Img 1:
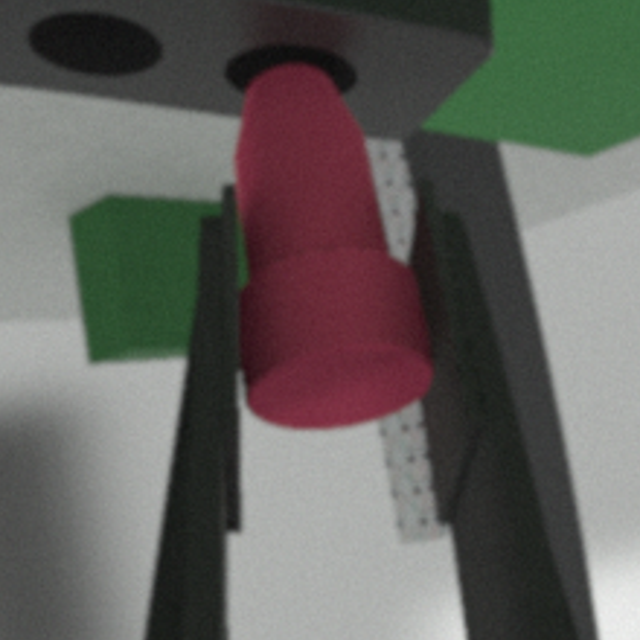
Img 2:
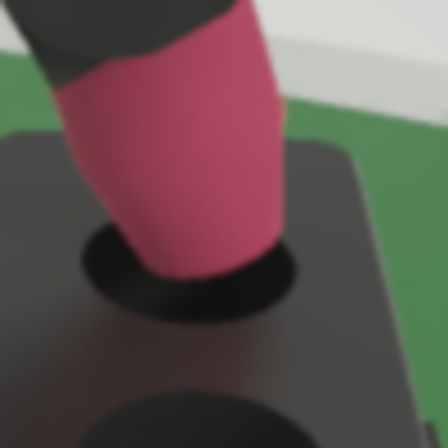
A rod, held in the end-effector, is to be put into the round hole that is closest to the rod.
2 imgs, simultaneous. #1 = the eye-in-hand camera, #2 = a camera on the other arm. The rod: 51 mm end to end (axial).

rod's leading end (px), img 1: x=289, y=95
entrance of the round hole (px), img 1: x=290, y=76
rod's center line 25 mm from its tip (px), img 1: x=312, y=227
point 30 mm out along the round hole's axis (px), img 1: x=281, y=263
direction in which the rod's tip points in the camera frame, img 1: [-0.11, -0.80, 0.58]
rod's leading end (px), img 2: x=211, y=238
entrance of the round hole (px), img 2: x=189, y=261
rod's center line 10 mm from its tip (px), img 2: x=183, y=146
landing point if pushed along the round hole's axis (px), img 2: x=210, y=259
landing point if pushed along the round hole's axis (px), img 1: x=290, y=82
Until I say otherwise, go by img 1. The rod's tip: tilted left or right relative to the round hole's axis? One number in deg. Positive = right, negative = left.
-9
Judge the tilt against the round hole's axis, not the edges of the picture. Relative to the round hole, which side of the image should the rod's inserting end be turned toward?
Right
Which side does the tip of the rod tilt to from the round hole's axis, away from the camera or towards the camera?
away
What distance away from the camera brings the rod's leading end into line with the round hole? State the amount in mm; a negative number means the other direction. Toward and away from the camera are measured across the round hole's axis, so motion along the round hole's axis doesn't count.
-2.1
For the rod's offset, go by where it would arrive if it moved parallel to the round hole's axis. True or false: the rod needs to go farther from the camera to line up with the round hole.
False
